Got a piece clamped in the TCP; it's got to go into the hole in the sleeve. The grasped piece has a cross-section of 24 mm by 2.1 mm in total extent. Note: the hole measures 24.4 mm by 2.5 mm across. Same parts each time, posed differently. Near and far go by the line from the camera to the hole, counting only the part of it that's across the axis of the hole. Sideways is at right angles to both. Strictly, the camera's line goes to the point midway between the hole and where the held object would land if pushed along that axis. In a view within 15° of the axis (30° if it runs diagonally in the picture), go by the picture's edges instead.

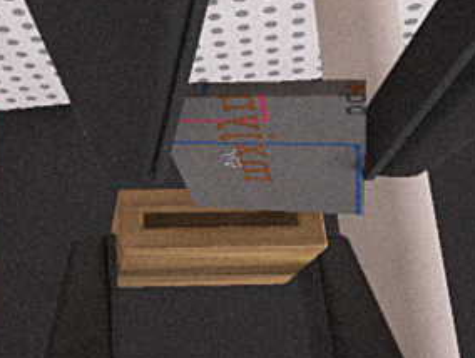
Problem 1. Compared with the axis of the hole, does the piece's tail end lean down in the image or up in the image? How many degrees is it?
up, 4.5°
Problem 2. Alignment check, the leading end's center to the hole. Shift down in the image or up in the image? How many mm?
0 mm
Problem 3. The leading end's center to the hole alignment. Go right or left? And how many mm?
left, 7 mm
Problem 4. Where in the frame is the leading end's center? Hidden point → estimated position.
(277, 204)
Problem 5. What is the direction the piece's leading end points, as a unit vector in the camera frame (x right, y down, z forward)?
[0.32, 0.47, 0.82]

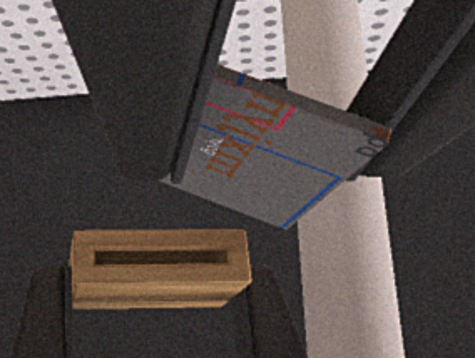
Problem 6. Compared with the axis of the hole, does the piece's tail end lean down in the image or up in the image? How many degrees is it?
up, 0.1°
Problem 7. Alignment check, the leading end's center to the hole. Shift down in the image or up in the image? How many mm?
down, 3 mm
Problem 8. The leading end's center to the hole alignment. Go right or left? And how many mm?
left, 4 mm
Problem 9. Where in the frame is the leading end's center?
(211, 194)
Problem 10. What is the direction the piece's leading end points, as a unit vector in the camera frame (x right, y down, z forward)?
[-0.08, 0.40, 0.91]

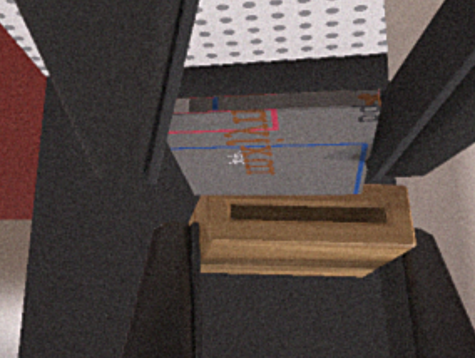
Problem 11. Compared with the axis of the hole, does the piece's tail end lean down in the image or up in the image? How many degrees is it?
down, 0.8°
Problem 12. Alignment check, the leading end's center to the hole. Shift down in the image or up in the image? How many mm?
down, 2 mm
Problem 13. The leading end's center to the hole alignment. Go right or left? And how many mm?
right, 7 mm
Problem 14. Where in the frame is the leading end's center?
(275, 188)
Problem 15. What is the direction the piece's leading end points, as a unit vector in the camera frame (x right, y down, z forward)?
[0.29, 0.35, 0.89]

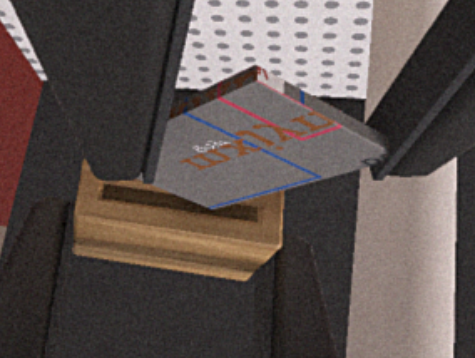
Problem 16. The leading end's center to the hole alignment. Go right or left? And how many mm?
right, 5 mm
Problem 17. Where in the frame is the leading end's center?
(152, 178)
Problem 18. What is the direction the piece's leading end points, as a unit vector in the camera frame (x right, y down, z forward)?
[-0.55, 0.26, 0.79]

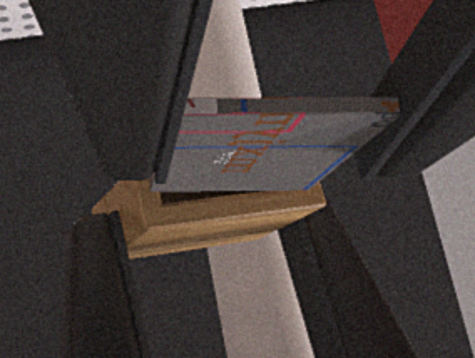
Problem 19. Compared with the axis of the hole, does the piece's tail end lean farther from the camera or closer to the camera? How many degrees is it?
closer, 14.0°
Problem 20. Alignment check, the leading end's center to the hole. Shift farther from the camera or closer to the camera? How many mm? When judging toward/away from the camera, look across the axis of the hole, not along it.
farther, 2 mm
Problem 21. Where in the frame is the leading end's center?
(228, 184)
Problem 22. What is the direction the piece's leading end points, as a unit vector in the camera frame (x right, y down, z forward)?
[-0.01, 0.32, 0.95]

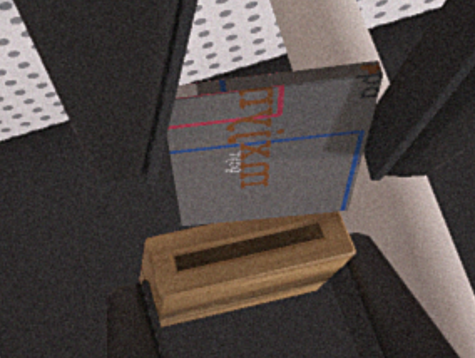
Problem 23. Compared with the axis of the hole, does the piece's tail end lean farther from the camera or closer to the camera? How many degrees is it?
farther, 0.9°
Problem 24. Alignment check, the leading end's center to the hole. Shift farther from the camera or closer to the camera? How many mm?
closer, 2 mm
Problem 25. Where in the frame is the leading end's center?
(262, 212)
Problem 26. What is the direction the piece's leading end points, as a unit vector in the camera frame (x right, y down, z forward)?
[0.19, 0.54, 0.82]

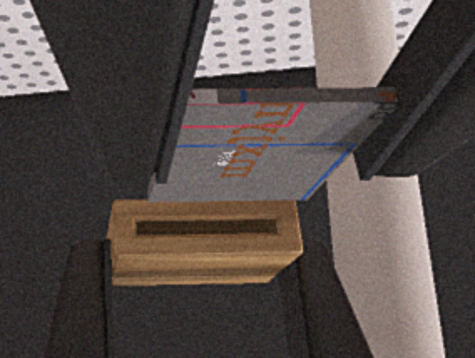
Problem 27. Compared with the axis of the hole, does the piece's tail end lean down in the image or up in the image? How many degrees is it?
0.0°
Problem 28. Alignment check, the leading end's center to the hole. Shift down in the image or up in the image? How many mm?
0 mm
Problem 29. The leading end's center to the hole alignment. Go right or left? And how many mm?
0 mm
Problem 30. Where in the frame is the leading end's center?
(227, 194)
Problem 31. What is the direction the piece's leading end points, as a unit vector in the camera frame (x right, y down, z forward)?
[-0.02, 0.40, 0.92]

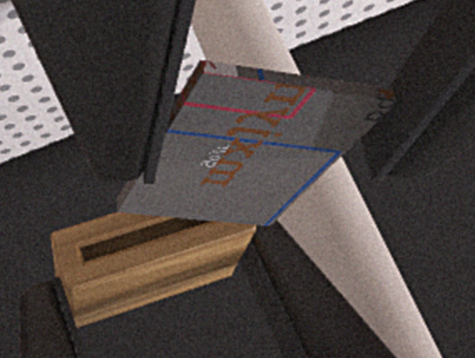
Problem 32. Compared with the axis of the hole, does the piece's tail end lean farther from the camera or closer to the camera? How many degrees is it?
farther, 8.6°
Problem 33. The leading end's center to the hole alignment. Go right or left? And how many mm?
left, 5 mm
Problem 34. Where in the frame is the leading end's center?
(194, 213)
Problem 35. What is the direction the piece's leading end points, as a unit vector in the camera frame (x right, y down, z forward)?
[-0.25, 0.54, 0.80]
